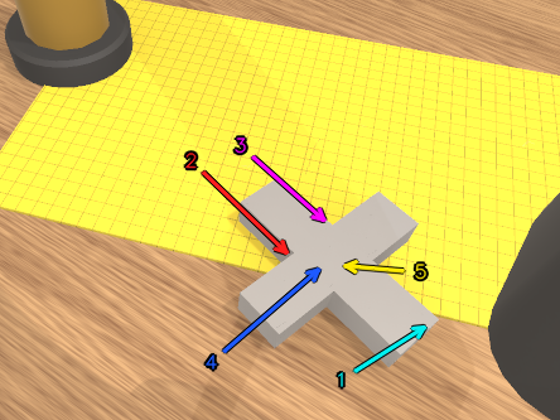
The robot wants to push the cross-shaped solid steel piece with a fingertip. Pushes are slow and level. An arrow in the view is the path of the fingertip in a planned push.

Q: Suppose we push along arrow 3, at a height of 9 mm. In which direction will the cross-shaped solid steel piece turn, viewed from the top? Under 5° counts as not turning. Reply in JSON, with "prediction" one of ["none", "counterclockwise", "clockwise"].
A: {"prediction": "none"}
